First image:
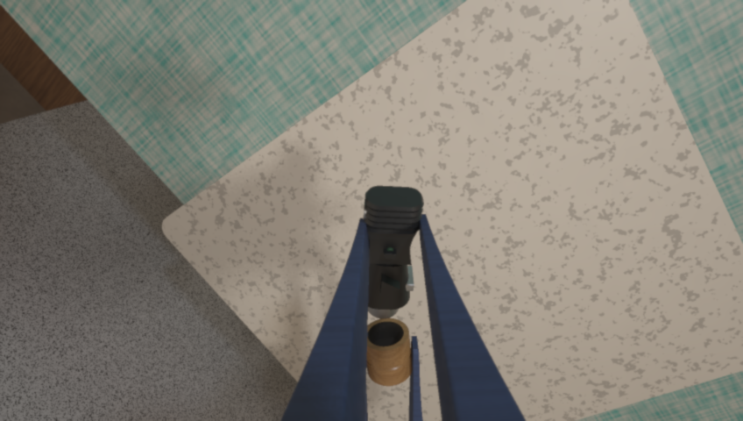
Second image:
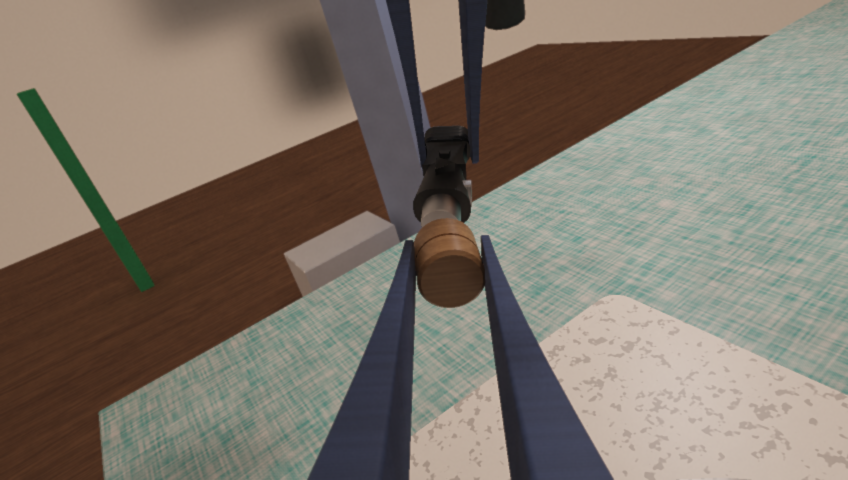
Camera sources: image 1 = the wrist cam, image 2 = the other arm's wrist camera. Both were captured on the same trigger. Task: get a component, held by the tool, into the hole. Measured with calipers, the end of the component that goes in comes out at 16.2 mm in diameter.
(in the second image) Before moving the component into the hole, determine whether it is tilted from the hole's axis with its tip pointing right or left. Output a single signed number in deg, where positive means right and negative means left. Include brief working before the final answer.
Tip at (440, 225)
50 mm back along its center line: (446, 155)
If it were straight, that would be at (430, 178)
The difference has a component of 19.9 px right
At about 2.07 px/mm, that's 19.9 / 2.07 = 9.6 mm
Its tail end leans asin(9.6 / 50) = 11° that way, so its tip points left
Final answer: -11
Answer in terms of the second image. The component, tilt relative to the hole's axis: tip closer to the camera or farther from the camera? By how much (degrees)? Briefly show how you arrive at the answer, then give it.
Tip at (440, 225)
50 mm back along its center line: (446, 155)
If it were straight, that would be at (430, 178)
The difference has a component of 21.1 px closer to the camera
At about 1.94 px/mm, that's 21.1 / 1.94 = 10.9 mm
Its tail end leans asin(10.9 / 50) = 13° that way, so its tip points farther from the camera
Final answer: 13° farther
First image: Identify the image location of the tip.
(382, 305)
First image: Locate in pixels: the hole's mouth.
(385, 333)
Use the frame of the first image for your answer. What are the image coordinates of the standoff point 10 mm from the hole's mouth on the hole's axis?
(383, 317)
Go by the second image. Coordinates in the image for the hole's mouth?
(444, 246)
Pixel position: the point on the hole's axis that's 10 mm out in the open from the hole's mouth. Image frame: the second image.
(441, 233)
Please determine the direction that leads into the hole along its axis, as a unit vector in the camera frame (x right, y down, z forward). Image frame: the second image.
[0.07, 0.47, -0.88]
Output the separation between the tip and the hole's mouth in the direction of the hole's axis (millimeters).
17.0
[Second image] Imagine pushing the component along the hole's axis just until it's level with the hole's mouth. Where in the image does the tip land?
(444, 246)
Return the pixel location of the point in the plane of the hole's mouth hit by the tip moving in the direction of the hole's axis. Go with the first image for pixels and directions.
(385, 333)
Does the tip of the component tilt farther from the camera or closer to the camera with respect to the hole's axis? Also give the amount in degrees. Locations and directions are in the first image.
15° farther
